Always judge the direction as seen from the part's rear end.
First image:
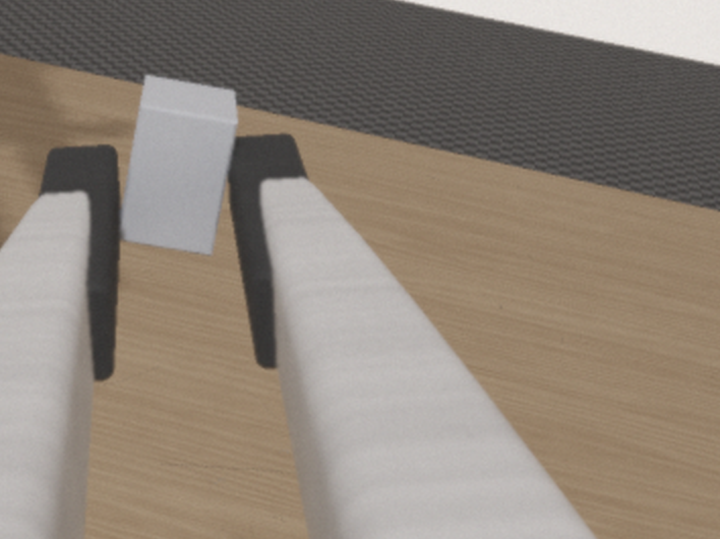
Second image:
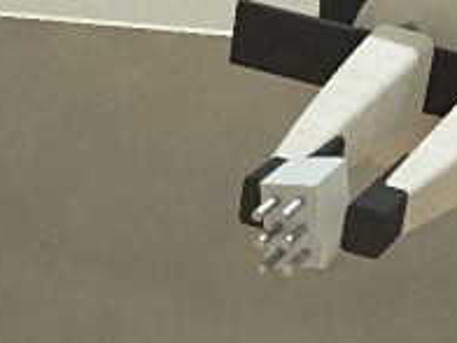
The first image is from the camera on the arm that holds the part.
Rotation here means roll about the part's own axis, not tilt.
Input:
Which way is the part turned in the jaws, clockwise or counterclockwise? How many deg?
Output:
13° clockwise
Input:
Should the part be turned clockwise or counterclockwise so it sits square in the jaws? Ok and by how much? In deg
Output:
13° counterclockwise
